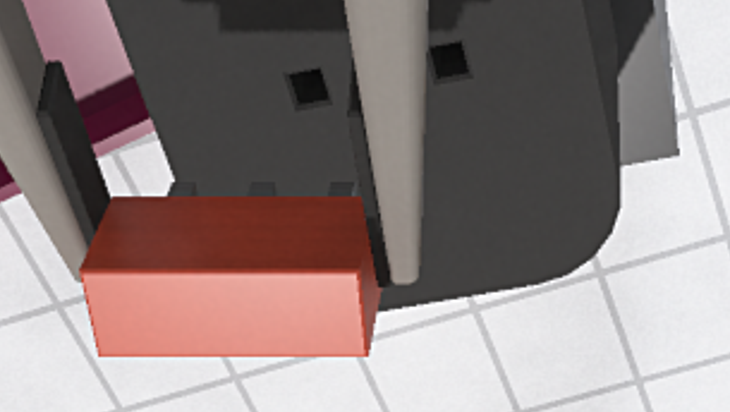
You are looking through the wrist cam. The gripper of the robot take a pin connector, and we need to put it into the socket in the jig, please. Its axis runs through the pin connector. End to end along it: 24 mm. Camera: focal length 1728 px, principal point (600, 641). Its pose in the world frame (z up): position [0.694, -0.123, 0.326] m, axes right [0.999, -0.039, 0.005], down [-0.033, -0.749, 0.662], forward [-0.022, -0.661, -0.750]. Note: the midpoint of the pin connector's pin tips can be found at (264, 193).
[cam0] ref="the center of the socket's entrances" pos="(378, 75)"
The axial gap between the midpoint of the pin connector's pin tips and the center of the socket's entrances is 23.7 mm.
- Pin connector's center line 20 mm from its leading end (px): (233, 294)
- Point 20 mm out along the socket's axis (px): (360, 157)
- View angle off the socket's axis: 24°
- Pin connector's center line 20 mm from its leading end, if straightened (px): (234, 294)
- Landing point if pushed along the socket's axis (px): (294, 93)

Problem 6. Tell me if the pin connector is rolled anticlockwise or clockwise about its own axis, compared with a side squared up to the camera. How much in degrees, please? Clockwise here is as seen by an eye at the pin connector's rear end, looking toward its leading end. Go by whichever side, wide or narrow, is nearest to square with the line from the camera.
Anticlockwise, 23°

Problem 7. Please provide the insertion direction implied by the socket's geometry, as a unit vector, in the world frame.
[0.00, 0.00, -1.00]

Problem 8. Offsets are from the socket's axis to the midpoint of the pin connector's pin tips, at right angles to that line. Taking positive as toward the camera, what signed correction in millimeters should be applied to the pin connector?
+5 mm

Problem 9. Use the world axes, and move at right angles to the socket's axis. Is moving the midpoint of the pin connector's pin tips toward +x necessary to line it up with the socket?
Yes

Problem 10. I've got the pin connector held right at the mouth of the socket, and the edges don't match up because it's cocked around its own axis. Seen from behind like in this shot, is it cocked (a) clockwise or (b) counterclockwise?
a
